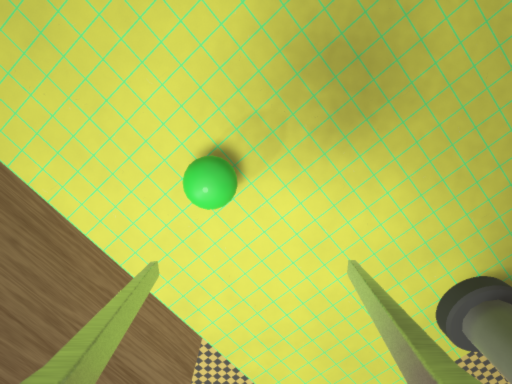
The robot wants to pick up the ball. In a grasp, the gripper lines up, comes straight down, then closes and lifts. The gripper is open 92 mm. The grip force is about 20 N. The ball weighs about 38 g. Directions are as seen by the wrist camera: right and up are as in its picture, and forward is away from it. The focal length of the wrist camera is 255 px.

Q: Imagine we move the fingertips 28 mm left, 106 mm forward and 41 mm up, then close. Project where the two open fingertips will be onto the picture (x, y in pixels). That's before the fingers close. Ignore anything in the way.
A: (172, 187) and (274, 186)

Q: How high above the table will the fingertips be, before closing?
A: 30 mm

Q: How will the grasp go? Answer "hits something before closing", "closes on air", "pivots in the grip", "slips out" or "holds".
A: holds

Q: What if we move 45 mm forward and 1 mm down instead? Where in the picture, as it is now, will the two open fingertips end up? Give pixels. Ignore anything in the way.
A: (184, 248) and (323, 247)

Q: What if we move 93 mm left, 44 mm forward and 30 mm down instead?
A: (42, 293) and (181, 292)
